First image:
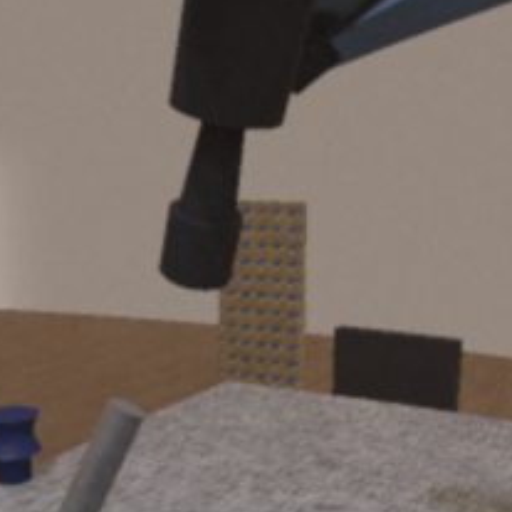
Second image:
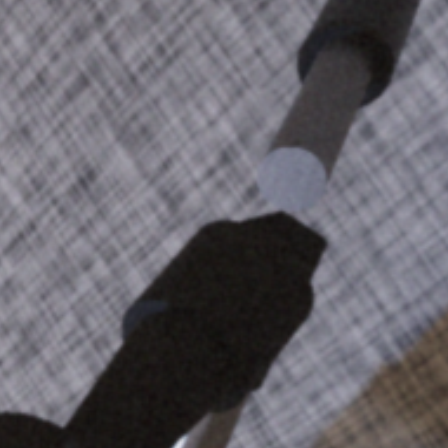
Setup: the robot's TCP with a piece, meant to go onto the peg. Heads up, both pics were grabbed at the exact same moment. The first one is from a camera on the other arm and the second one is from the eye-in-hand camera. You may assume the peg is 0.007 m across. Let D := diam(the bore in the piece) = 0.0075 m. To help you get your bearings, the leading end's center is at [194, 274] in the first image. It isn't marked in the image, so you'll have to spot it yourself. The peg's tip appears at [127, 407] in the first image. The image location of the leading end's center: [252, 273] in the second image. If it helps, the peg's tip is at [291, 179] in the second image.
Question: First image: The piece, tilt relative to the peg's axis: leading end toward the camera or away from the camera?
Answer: away
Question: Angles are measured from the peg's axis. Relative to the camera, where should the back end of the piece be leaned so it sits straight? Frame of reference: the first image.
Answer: Away from the camera
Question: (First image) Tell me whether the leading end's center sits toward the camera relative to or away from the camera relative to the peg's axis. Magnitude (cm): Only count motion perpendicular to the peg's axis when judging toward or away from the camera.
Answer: away, 0.12 cm
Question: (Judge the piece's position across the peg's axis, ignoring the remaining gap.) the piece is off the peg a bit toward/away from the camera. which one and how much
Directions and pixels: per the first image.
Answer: away, 1.2 mm
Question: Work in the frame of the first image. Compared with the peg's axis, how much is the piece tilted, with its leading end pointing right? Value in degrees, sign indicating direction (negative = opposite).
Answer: 14
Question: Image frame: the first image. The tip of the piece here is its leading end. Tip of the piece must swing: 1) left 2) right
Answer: 1
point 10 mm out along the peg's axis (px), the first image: [151, 355]
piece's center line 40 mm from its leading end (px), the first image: [239, 43]
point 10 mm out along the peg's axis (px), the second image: [274, 216]
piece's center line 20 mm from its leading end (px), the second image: [128, 422]
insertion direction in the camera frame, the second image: [0.36, -0.43, 0.83]
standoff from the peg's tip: 2.55 cm
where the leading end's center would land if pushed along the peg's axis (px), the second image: [300, 171]
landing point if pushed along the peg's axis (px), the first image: [130, 407]
